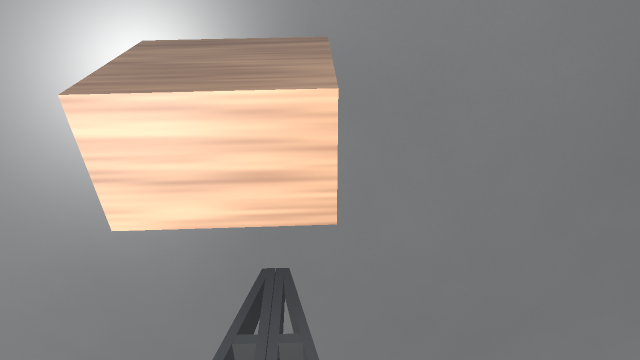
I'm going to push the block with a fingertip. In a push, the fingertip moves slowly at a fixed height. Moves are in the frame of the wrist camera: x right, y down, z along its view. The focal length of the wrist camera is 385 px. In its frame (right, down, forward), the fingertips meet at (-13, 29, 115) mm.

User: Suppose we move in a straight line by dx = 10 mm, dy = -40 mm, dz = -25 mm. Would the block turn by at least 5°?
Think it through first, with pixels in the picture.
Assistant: The push goes from (276, 277) to (305, 131).
In the picture, it goes mostly up.
The center of mass is at (230, 124). Projected to the push's height, it's at (236, 109).
The push's line passes right of the center of mass.
Pushing up, right of the center of mass, turns it counterclockwise.
Answer: Yes.
